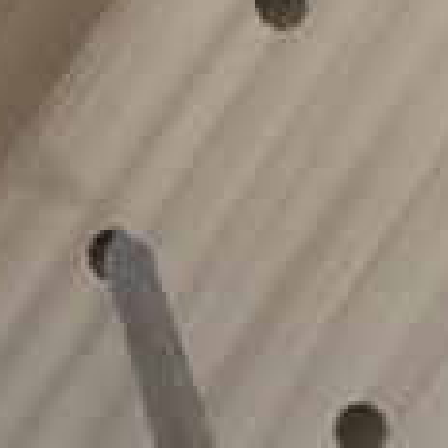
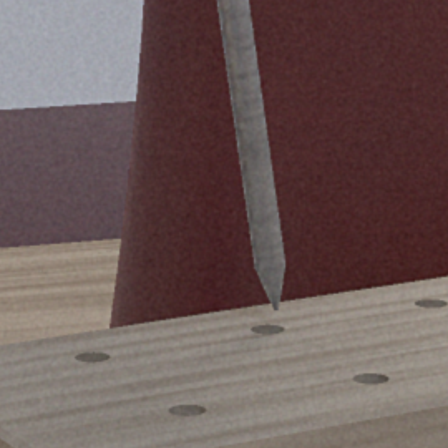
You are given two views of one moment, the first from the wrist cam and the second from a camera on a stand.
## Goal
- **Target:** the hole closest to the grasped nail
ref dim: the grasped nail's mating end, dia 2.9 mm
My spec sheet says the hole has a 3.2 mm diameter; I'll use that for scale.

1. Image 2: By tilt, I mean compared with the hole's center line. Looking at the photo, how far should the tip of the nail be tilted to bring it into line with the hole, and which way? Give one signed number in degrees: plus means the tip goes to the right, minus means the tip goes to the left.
-7.5°
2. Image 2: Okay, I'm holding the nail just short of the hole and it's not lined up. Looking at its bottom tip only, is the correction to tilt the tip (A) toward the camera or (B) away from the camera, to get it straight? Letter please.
A
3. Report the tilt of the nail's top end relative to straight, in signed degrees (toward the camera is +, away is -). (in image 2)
+2.0°
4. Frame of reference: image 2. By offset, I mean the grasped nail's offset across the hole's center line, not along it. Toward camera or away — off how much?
2 mm away from the camera.
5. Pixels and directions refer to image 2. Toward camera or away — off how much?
2 mm away from the camera.
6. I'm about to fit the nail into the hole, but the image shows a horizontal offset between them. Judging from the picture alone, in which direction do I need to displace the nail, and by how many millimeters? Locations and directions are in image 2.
Left, 1 mm.
